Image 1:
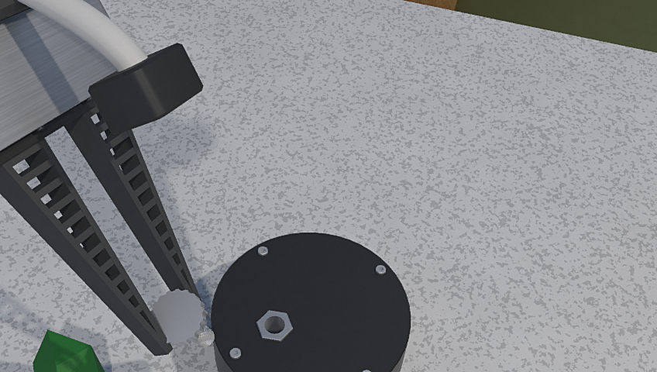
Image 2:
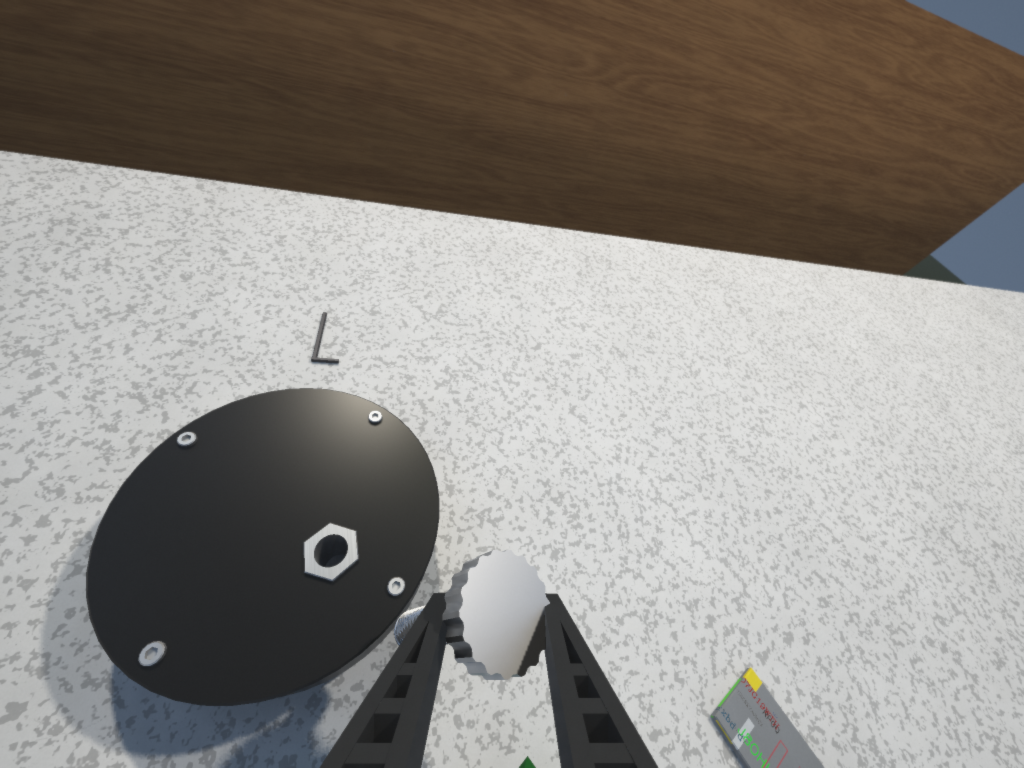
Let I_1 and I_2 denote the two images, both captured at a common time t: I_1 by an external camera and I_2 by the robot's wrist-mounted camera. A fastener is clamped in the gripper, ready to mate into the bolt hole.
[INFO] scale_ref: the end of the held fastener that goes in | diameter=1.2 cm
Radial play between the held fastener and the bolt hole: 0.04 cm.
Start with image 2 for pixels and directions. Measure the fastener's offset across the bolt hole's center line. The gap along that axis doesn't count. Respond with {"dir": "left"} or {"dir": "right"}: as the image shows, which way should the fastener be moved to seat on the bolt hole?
{"dir": "left"}
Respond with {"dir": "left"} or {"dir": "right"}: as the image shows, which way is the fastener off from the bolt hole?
{"dir": "right"}
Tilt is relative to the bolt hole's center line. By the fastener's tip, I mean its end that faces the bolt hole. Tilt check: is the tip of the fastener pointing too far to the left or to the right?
left
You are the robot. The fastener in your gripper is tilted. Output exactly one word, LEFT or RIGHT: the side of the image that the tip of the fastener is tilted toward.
LEFT
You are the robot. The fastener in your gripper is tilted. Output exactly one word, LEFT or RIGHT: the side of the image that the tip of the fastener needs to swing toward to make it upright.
RIGHT
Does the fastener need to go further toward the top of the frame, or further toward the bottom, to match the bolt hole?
Further toward the top
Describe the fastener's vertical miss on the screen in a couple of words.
Too far down
